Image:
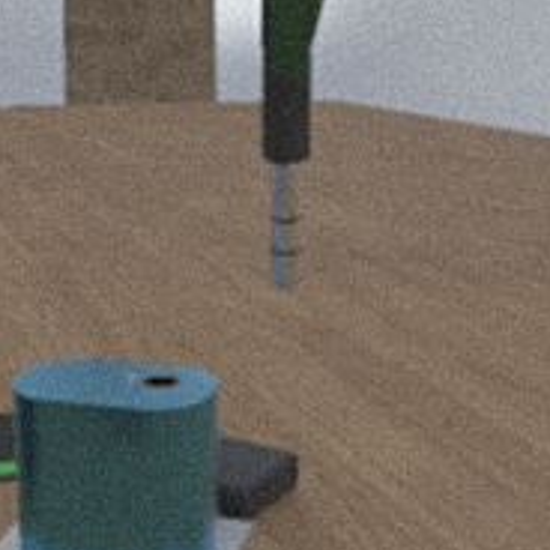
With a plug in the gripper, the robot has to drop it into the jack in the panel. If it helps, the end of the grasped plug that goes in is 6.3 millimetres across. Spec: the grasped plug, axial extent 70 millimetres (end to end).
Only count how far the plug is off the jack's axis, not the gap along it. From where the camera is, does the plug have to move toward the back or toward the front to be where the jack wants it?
front

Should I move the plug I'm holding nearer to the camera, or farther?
I should move it nearer.

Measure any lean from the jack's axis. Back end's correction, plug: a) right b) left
a

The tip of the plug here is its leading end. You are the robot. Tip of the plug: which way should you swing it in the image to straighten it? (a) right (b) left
b

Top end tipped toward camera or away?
toward

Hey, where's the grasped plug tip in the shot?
[285, 285]

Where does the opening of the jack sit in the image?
[160, 381]

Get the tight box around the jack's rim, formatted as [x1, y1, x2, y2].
[143, 376, 177, 387]

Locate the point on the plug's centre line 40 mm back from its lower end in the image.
[286, 106]

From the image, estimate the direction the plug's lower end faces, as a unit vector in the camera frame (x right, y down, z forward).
[0.03, 0.82, 0.57]

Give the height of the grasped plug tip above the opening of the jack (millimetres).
13.5 mm

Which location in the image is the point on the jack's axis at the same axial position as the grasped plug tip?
[160, 313]

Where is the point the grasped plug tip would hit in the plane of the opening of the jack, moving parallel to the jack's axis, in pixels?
[284, 347]

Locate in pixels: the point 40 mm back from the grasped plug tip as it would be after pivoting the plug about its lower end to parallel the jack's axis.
[290, 89]
